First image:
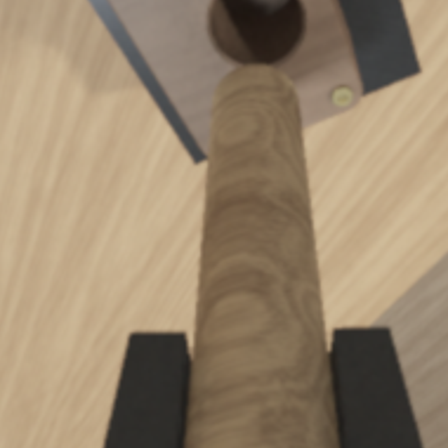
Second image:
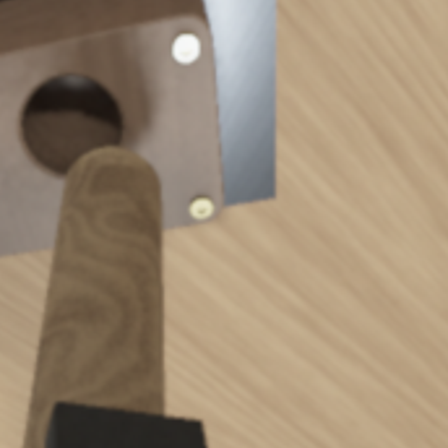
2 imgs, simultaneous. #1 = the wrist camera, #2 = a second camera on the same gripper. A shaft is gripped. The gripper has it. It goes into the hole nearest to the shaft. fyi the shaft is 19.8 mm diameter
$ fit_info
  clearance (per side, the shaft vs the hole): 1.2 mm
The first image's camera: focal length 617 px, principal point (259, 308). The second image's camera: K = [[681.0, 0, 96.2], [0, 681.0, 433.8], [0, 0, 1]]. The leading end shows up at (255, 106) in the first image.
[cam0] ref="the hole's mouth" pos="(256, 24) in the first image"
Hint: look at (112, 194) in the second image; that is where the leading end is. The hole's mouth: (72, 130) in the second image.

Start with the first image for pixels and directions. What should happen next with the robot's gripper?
Swing the shaft's tail end 2° away from the viewer, pivoting on its leading end. Move the shaft 9.2 mm toward the viewer. Then push it straight in.
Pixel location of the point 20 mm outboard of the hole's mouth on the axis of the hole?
(257, 65)
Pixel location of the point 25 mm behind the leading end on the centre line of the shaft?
(256, 170)
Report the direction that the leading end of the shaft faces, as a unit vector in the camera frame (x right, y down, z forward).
[-0.01, -0.73, 0.69]
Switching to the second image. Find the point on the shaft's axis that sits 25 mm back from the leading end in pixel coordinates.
(107, 271)
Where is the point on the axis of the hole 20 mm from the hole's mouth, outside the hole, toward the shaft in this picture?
(68, 180)
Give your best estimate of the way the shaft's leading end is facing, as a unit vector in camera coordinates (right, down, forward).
[0.05, -0.77, 0.64]
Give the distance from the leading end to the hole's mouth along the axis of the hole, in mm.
20.9
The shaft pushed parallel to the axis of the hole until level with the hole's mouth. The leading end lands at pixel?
(112, 142)
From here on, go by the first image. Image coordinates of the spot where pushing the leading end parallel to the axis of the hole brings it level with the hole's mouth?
(254, 61)
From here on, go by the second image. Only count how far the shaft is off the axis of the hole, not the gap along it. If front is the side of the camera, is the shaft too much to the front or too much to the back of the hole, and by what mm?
Too much to the back, 2.2 mm.
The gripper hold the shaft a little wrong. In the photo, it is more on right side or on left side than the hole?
Right side
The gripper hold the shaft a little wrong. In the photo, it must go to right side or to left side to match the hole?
Left side
